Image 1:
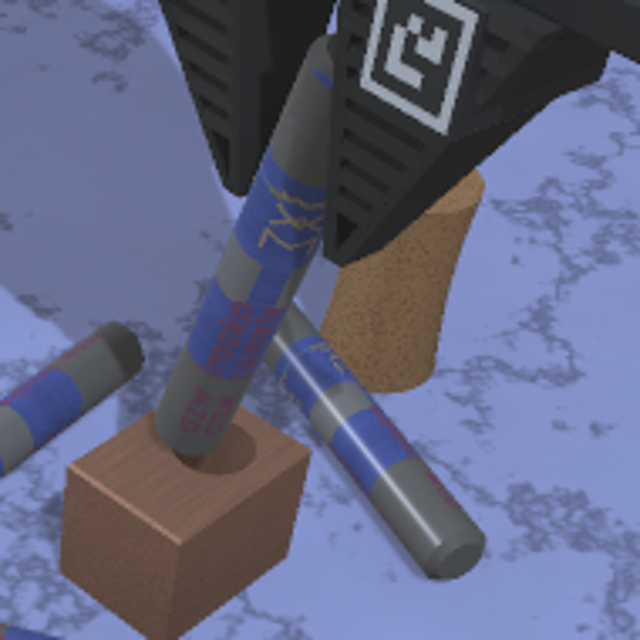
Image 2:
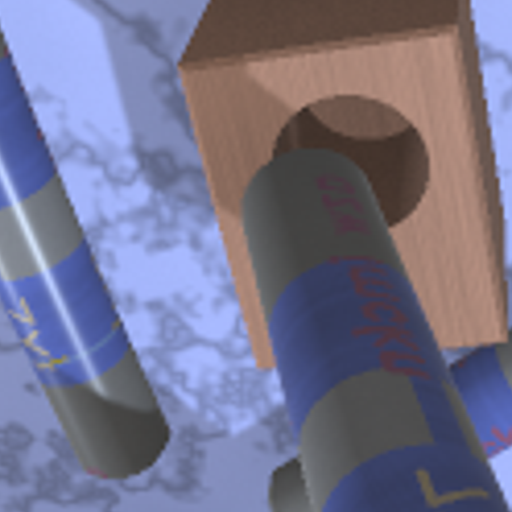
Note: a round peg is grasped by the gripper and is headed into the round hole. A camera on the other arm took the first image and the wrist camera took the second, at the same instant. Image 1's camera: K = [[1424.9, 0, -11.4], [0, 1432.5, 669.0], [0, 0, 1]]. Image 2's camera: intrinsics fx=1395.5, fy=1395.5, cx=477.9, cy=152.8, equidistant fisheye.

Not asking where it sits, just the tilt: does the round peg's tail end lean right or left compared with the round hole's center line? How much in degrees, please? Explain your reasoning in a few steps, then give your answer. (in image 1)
Leading end at [186, 432]
50 mm back along its center line: [271, 246]
If it were straight, that would be at [220, 202]
The difference has a component of 57.2 px right
At about 6.03 px/mm, that's 57.2 / 6.03 = 9.5 mm
Its tail end leans asin(9.5 / 50) = 11° that way, so its leading end points left
So: Right, 11 deg
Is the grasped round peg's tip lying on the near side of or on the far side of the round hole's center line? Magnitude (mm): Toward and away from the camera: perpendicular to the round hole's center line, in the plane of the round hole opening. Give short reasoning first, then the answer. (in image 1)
Image 1: leading end at [186, 432], round hole at [213, 446]
Image 2: leading end at [304, 199], round hole at [350, 167]
Let g be the gap along the axis, d the offset away from image 1's camera, and s the offset to the right in image 1
s ≈ -5.7 mm
In image 1 it looks 1.8 mm out along the axis: 0.77 g + 0.64 d + 0.01 s = 1.8
In image 2 it looks 4.2 mm out along the axis: 0.46 g - 0.51 d - 0.73 s = 4.2
Solving: g = 1.4 mm, d = 1.2 mm
So: Far side, 1.2 mm
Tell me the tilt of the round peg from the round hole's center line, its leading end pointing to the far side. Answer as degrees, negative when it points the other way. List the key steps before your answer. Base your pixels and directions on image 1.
If it were straight, the round peg would be seen about 51° from end-on
It's seen about 41° from end-on
Its tail end leans 51 - 41 = 10° to the near side, so its leading end points to the far side
So: 10
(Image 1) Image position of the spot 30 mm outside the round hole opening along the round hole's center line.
[235, 317]
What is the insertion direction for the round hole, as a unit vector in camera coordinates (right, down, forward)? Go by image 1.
[-0.01, 0.65, 0.76]
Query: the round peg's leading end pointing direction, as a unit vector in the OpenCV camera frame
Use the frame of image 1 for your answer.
[-0.16, 0.47, 0.87]
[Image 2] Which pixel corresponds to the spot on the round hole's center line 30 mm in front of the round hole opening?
[323, 325]
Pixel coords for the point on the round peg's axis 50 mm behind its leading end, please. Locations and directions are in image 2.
[405, 501]
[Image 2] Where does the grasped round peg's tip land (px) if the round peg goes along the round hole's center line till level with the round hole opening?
[305, 193]
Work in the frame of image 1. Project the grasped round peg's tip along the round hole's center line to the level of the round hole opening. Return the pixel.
[185, 438]
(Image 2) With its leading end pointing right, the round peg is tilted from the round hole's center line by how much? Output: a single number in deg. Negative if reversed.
-15
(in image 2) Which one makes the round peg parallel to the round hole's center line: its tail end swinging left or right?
Left
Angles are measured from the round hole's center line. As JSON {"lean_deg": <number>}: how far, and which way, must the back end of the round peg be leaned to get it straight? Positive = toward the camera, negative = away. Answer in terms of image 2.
{"lean_deg": -4}
